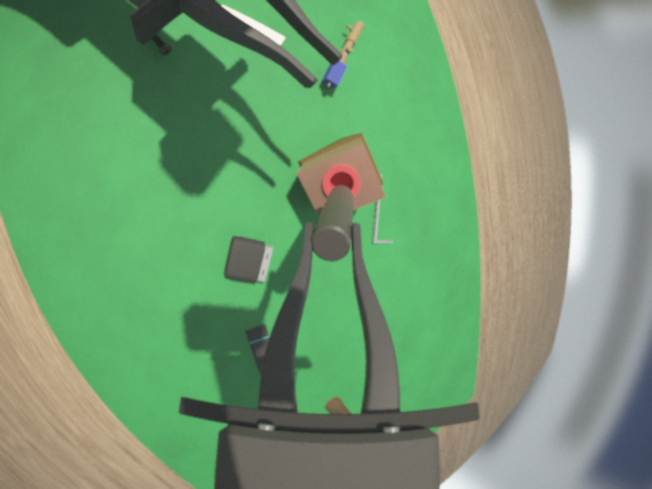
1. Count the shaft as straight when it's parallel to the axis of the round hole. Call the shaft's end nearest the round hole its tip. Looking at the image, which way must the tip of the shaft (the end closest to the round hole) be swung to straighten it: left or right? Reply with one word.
left
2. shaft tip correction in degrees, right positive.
-3
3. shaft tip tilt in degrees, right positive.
3
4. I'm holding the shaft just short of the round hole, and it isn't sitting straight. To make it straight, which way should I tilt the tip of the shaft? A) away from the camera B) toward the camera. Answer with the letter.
B
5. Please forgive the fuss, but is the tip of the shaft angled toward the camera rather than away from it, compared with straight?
No
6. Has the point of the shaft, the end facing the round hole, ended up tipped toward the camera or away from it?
Away from it
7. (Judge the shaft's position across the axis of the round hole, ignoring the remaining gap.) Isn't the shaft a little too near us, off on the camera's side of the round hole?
No
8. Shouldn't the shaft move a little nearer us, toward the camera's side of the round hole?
Yes
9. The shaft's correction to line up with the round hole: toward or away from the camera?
Toward
